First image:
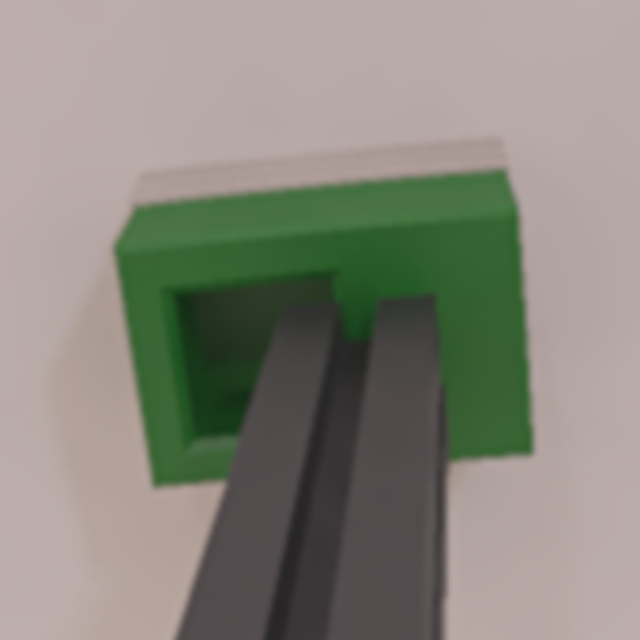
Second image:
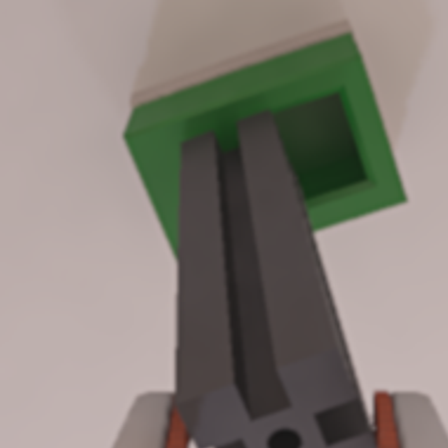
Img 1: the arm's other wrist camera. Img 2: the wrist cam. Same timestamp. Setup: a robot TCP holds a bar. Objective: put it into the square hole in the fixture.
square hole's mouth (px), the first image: (261, 363)
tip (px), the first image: (367, 371)
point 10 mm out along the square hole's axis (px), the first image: (256, 389)
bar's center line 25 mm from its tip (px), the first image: (356, 442)
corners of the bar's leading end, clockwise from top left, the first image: (283, 306), (435, 293), (449, 434), (302, 446)
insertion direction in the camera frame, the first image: [0.04, -0.49, 0.87]
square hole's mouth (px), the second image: (307, 154)
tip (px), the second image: (241, 167)
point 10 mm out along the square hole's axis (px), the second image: (310, 169)
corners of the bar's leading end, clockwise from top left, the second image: (180, 142), (269, 108), (301, 191), (215, 223)
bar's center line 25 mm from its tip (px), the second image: (248, 208)
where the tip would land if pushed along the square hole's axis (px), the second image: (241, 165)
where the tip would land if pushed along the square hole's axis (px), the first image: (367, 369)
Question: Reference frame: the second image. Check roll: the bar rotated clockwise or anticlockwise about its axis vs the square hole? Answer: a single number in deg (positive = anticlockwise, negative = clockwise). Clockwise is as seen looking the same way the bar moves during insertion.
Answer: +1
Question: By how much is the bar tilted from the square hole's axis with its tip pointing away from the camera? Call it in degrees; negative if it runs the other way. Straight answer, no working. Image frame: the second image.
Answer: +1
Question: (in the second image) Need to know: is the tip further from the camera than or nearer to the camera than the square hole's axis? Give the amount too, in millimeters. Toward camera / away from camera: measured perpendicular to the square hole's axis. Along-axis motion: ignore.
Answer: 1 mm further
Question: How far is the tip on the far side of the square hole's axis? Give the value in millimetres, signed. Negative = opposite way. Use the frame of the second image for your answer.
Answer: +1
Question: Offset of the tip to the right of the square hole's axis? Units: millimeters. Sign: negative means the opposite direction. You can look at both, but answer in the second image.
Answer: -14
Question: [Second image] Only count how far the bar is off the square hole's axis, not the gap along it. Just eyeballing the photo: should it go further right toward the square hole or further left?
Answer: It should go further right.
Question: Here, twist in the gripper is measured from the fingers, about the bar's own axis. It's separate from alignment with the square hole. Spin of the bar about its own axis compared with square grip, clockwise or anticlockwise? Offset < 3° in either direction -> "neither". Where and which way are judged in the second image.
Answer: anticlockwise
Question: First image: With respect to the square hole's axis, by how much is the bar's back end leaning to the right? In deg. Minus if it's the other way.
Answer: -3
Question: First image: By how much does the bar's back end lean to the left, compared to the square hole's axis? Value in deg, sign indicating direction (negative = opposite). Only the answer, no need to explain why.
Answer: +3
